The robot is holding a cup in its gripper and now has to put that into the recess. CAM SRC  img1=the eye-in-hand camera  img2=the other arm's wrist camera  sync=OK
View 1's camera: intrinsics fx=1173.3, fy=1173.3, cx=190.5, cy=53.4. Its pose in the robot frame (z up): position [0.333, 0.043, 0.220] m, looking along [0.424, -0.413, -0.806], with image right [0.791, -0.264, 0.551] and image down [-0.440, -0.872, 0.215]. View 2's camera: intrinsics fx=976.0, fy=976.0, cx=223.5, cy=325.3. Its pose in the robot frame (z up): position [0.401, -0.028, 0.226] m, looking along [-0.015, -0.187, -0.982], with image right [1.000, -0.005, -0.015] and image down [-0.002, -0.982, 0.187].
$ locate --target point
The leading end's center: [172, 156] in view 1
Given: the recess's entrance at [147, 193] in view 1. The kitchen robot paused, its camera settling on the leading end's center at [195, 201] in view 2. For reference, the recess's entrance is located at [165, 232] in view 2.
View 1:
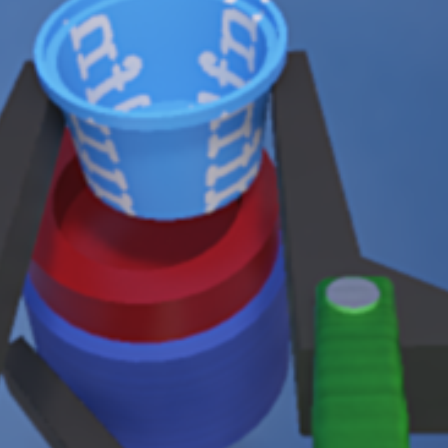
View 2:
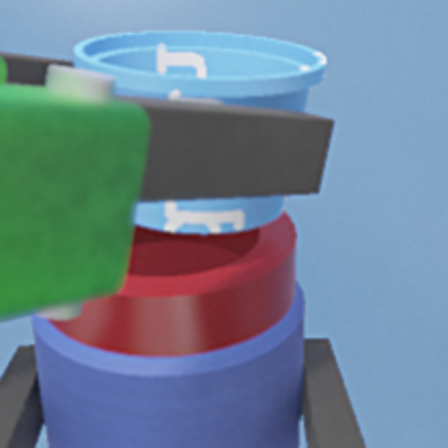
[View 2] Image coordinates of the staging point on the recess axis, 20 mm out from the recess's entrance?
[159, 95]
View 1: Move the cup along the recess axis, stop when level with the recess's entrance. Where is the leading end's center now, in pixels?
[174, 181]
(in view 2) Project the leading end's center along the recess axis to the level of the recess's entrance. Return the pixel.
[196, 234]
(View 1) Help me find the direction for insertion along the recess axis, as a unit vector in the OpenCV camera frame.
[0.05, 0.74, 0.67]
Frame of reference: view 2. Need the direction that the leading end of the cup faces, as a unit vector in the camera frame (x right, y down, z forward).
[-0.05, 0.90, 0.44]
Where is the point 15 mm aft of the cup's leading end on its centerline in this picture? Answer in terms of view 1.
[163, 70]
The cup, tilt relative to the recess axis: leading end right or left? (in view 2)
Left
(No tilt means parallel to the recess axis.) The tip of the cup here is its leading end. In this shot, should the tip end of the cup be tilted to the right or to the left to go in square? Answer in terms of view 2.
It should be tilted to the right.
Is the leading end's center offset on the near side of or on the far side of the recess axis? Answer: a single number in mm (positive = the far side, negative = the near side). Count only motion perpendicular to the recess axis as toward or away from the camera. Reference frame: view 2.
-0.9
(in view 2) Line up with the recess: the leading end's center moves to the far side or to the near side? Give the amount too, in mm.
Far side, 0.9 mm
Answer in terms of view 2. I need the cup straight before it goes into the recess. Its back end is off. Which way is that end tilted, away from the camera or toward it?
Away from the camera.
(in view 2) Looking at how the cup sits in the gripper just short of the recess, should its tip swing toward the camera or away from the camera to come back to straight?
Its tip should swing 5° away from the camera.
